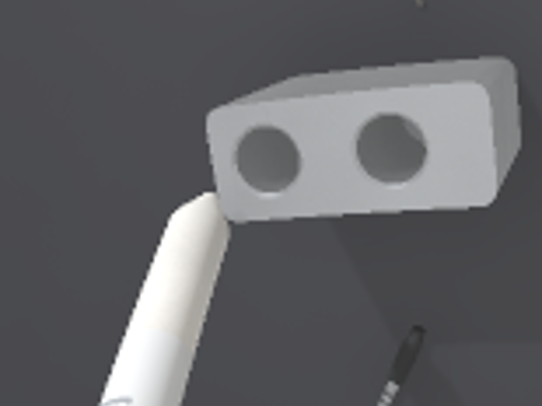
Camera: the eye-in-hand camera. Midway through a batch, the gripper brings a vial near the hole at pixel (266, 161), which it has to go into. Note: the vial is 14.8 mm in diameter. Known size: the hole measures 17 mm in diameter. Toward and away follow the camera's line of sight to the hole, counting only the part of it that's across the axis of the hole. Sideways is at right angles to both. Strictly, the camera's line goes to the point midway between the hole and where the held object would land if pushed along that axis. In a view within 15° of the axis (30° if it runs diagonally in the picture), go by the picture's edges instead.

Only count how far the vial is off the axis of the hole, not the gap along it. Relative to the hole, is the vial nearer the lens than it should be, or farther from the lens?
Farther
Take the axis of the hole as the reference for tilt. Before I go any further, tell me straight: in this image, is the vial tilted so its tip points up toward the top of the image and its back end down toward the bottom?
Yes
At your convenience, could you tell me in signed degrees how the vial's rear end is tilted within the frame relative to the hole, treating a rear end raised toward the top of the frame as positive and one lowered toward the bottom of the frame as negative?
-22°
